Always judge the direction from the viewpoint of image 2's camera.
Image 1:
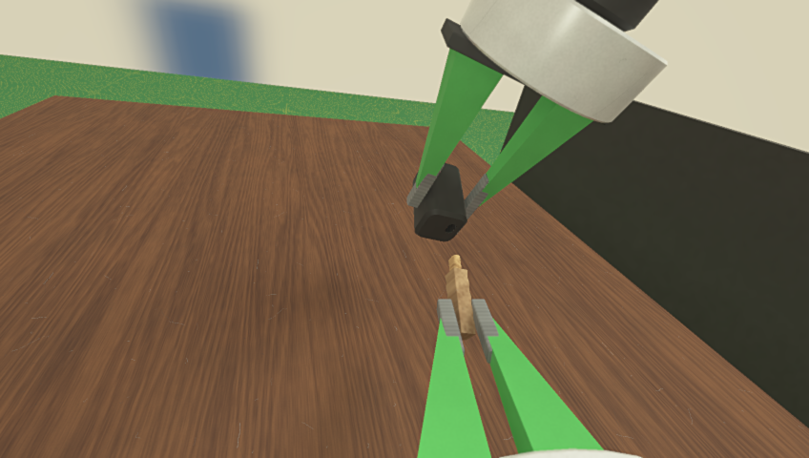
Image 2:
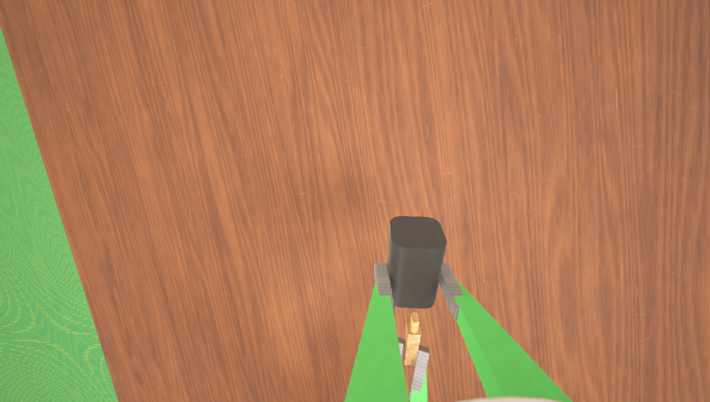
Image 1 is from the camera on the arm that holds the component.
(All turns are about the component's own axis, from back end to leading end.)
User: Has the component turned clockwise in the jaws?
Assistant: No
